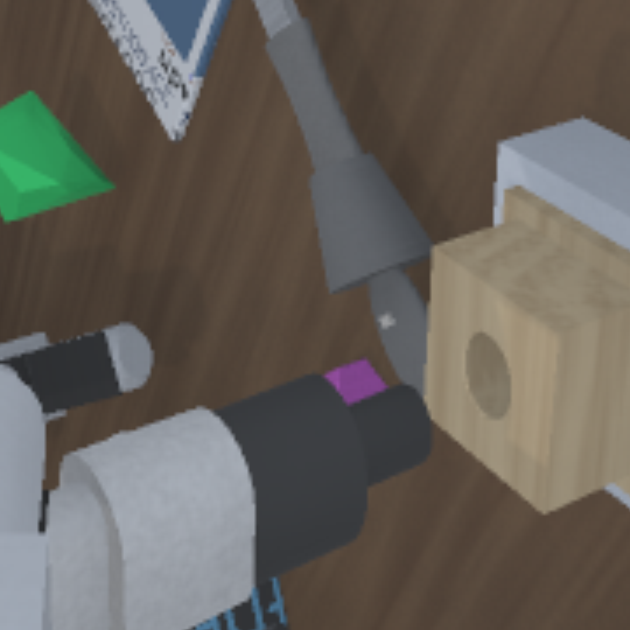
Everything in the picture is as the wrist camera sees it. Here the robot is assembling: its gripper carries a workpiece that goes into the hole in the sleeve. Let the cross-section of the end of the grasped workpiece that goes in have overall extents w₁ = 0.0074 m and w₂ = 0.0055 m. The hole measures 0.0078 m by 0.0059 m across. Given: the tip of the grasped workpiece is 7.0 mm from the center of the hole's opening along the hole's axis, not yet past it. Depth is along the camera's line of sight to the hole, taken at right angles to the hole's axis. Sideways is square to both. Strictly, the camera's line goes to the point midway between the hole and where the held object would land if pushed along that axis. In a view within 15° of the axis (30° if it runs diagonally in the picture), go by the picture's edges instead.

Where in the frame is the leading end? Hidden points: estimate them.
(412,422)
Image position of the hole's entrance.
(486,376)
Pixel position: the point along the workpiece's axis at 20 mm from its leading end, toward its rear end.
(216,505)
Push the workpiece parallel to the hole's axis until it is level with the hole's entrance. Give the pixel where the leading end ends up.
(475,398)
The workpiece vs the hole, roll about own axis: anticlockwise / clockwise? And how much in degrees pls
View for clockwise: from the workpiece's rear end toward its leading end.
0.0°
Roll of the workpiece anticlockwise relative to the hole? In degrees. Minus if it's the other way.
0.0
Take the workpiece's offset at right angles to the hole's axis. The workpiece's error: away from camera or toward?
Away from the camera.
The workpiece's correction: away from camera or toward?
Toward the camera.
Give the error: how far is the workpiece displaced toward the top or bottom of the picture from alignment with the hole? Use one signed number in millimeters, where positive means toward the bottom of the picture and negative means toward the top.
+1 mm
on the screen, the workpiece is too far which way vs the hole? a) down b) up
a
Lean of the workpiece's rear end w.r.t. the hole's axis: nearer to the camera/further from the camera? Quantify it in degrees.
0.3° nearer
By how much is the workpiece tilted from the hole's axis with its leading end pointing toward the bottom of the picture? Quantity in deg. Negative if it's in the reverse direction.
-1.0
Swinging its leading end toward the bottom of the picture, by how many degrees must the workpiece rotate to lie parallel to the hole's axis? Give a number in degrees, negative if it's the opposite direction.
1.0
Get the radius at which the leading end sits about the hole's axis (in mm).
3
